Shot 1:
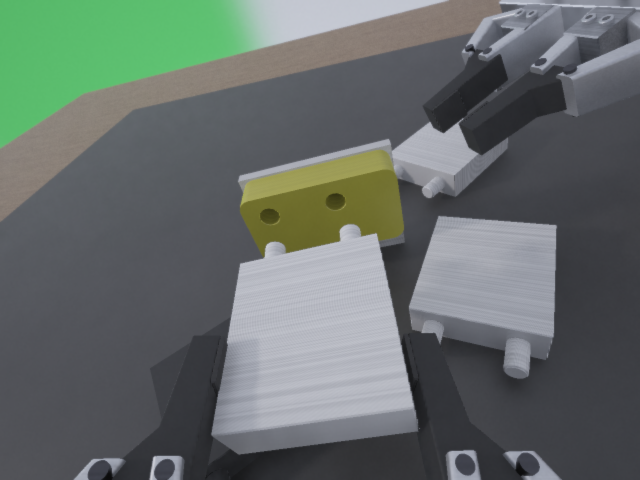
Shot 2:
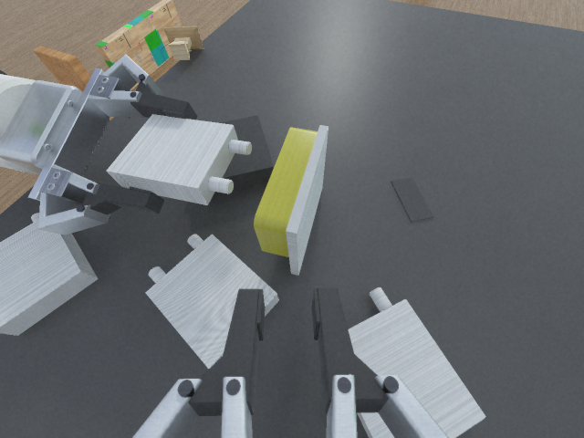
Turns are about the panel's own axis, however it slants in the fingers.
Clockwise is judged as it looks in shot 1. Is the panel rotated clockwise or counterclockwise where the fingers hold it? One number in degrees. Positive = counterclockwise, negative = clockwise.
16.1
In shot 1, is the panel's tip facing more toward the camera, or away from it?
Away
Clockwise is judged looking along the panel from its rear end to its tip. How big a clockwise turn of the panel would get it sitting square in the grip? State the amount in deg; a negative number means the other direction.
16.1
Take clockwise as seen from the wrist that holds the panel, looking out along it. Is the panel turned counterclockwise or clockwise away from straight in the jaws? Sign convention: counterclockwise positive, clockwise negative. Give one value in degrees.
16.1
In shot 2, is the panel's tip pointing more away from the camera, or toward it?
Toward
